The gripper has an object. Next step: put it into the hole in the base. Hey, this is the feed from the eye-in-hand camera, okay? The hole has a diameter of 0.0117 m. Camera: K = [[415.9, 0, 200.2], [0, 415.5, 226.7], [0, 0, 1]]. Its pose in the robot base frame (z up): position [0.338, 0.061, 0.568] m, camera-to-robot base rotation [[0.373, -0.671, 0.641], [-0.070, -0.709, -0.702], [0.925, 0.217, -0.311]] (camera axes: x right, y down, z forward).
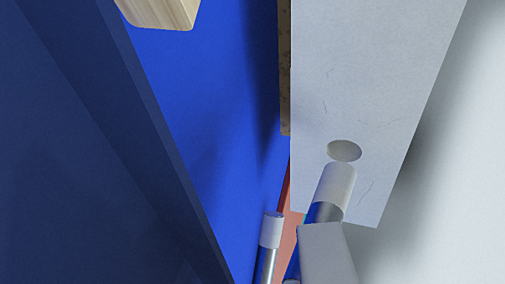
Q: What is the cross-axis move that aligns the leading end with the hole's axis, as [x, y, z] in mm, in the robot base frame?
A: [0.1, -0.2, -0.7]
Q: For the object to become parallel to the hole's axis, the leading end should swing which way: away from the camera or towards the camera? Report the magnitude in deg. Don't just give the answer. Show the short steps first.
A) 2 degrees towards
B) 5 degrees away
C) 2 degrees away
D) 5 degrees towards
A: Leading end at (340, 171)
10 mm back along its center line: (332, 195)
If it were straight, that would be at (333, 197)
The difference has a component of 1.5 px towards the camera
At about 1.71 px/mm, that's 1.5 / 1.71 = 0.9 mm
Its back end leans asin(0.9 / 10) = 5° that way, so its leading end points away from the camera
So: D
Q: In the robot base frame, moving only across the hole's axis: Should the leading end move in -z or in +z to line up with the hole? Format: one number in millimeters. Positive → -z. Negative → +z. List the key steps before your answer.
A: Move right ≈ -0.7 mm, along [0.01, -0.04, 1.00]
Move away from the camera ≈ 0.2 mm, along [0.31, -0.95, -0.04]
z: -0.7 × 1.0 + 0.2 × -0.04 = -0.7 mm
So: 0.7
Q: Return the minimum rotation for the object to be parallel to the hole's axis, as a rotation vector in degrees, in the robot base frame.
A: [-1, 3, 5]
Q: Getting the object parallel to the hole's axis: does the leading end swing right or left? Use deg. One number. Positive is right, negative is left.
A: -4
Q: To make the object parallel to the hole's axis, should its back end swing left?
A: No
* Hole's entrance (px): (343, 151)
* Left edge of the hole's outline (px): (325, 148)
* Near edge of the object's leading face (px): (343, 161)
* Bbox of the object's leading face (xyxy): [324, 160, 356, 182]
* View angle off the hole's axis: 52 degrees
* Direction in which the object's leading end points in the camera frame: [0.40, -0.80, 0.44]
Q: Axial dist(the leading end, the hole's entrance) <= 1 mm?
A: No
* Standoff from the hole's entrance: 8.3 mm
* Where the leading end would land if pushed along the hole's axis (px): (345, 151)
